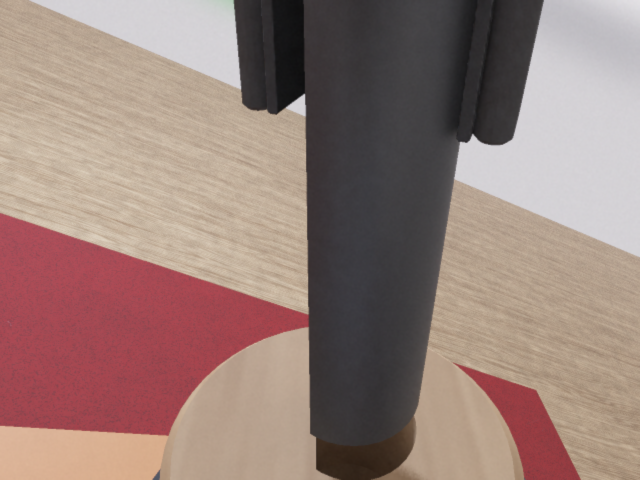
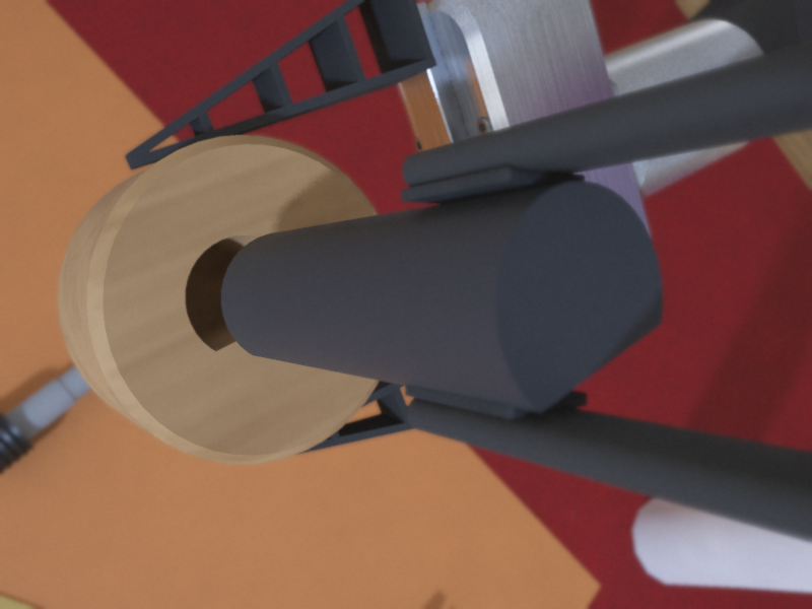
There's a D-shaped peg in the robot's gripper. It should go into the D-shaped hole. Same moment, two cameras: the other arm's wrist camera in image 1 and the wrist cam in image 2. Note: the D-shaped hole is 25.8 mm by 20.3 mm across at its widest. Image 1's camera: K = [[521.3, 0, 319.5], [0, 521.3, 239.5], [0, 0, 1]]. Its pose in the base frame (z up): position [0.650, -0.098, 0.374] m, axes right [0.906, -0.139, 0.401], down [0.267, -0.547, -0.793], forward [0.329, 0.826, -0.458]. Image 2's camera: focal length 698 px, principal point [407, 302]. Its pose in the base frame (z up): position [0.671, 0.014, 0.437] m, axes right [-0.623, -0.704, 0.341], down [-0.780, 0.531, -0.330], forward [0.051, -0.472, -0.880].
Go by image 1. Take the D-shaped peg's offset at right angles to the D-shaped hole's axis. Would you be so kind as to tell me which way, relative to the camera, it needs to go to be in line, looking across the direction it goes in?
Away from the camera
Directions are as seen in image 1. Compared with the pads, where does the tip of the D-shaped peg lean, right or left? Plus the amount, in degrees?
0°
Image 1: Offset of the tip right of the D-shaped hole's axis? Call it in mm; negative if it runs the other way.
-0.8
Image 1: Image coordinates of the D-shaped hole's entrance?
[352, 422]
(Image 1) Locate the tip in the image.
[350, 385]
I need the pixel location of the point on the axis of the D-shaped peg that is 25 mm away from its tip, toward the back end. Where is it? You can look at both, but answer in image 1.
[355, 278]
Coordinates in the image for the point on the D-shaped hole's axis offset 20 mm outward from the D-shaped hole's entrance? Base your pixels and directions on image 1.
[356, 351]
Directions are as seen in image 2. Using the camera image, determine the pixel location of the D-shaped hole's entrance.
[247, 297]
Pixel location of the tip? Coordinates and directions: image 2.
[284, 298]
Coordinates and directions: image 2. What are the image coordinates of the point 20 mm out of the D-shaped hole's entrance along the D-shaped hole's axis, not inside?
[287, 298]
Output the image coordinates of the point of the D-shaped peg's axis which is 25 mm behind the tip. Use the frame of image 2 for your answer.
[348, 299]
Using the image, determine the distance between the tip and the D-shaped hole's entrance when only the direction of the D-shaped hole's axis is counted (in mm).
13.5
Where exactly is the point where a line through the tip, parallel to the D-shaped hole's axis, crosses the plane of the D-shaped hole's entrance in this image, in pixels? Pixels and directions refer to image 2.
[258, 297]
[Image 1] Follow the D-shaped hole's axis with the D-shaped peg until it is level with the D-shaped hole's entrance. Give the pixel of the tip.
[348, 431]
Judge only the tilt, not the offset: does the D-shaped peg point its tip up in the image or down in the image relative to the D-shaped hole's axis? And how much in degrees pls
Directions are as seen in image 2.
0°
